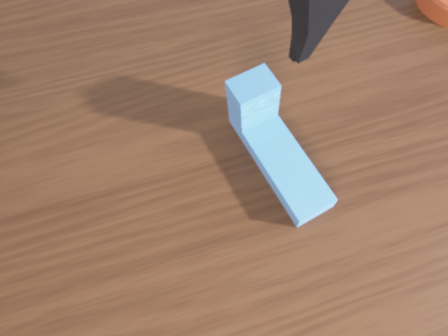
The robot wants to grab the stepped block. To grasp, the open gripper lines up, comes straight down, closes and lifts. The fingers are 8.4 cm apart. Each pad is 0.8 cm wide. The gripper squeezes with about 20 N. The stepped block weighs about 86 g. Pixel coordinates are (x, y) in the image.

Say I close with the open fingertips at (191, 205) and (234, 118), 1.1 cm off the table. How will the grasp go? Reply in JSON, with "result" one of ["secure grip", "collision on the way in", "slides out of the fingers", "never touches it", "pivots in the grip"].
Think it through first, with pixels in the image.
Way in: a finger hits the stepped block at (238, 87).
Answer: {"result": "collision on the way in"}
